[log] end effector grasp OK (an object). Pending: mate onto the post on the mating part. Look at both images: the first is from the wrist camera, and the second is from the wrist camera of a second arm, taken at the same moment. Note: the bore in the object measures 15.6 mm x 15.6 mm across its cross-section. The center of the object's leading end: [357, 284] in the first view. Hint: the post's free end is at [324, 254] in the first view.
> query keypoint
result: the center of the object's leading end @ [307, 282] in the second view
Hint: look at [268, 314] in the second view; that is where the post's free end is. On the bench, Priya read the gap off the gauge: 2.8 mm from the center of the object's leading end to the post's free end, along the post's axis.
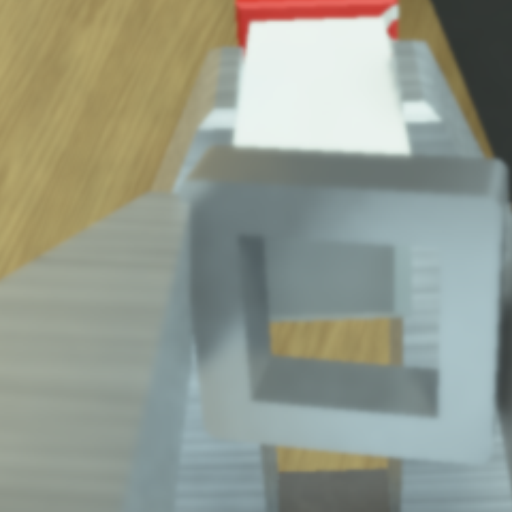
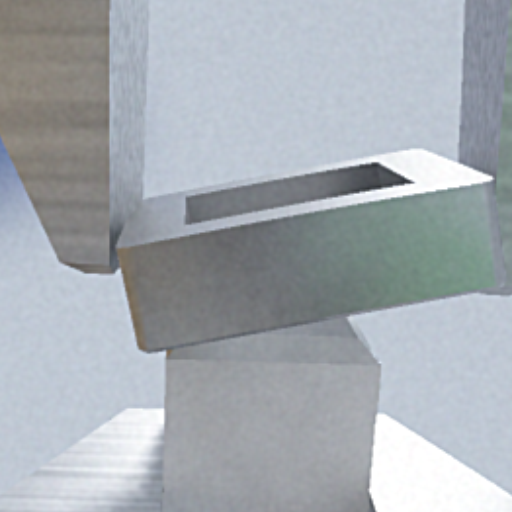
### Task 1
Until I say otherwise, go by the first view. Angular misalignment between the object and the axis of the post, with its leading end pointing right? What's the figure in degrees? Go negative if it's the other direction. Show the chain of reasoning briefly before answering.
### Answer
Leading end at [357, 284]
10 mm back along its center line: [332, 349]
If it were straight, that would be at [362, 351]
The difference has a component of 29.1 px left
At about 13.2 px/mm, that's 29.1 / 13.2 = 2.2 mm
Its rear end leans asin(2.2 / 10) = 13° that way, so its leading end points right
Answer: +13

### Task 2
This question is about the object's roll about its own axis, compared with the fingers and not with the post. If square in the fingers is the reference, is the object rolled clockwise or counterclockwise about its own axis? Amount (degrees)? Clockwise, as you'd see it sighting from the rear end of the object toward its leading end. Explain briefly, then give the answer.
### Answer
Across its leading end, its midline runs from [216, 274] to [503, 294]
Square in the fingers, that would run from [215, 262] to [502, 307]
So it's rolled about 6° counterclockwise
Answer: 6° counterclockwise

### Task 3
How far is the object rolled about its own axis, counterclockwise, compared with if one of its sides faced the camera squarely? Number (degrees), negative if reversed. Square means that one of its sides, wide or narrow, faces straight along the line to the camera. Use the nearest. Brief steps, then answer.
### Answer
Across its leading end, its midline runs from [216, 274] to [503, 294]
Square to the camera, that would run from [220, 233] to [494, 334]
So it's rolled about 19° counterclockwise
Answer: +19

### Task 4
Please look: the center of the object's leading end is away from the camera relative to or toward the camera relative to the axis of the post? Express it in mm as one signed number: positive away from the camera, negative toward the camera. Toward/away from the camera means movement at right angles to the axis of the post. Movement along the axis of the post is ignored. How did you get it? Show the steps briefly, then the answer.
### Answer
The first view: leading end at [357, 284], post at [324, 254]
The second view: leading end at [307, 282], post at [268, 314]
Let g be the gap along the axis, d the offset away from the first view's camera, and s the offset to the right in the first view
s ≈ 2.6 mm
In the first view it looks 2.6 mm out along the axis: 0.48 g + 0.88 d - 0.02 s = 2.6
In the second view it looks 2.5 mm out along the axis: 0.97 g - 0.23 d + 0.02 s = 2.5
Solving: g = 2.9 mm, d = 1.4 mm
Answer: +1.4

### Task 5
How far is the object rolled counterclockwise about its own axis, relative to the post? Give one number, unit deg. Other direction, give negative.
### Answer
0
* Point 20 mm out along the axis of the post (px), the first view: [328, 392]
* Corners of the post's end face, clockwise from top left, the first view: [249, 193], [394, 188], [394, 311], [257, 316]
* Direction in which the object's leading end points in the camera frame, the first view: [0.21, -0.43, 0.88]
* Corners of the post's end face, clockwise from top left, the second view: [189, 295], [336, 299], [357, 337], [188, 332]
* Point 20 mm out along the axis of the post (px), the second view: [279, 47]
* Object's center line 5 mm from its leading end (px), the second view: [295, 217]
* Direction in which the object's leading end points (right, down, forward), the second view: [0.19, 0.93, 0.30]
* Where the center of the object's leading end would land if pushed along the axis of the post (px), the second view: [305, 320]
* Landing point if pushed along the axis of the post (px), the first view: [355, 267]
